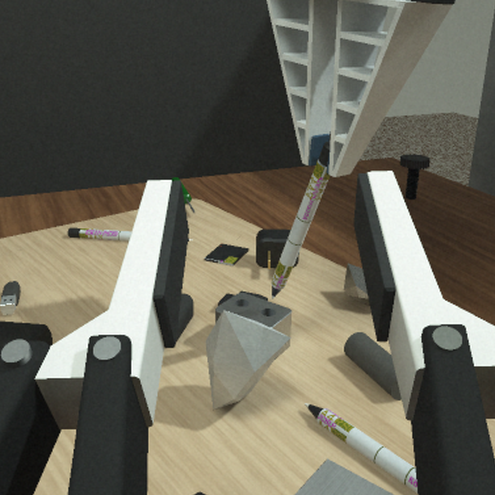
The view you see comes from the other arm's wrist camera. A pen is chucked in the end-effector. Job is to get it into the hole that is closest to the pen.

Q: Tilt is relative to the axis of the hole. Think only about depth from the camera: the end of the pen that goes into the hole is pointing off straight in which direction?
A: Away from the camera

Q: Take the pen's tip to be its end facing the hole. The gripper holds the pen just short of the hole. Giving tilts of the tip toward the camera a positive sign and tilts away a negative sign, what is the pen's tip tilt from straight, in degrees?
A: -17°

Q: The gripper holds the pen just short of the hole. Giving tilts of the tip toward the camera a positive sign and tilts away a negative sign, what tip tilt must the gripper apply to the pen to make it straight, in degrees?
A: +17°

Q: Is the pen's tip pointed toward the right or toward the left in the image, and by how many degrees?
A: Toward the left, 14°

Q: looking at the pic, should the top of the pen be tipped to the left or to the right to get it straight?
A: left

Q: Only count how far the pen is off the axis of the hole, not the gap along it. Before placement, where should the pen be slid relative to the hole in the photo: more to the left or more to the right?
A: It should be slid more to the left.

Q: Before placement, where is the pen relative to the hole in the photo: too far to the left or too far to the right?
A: It's too far to the right.
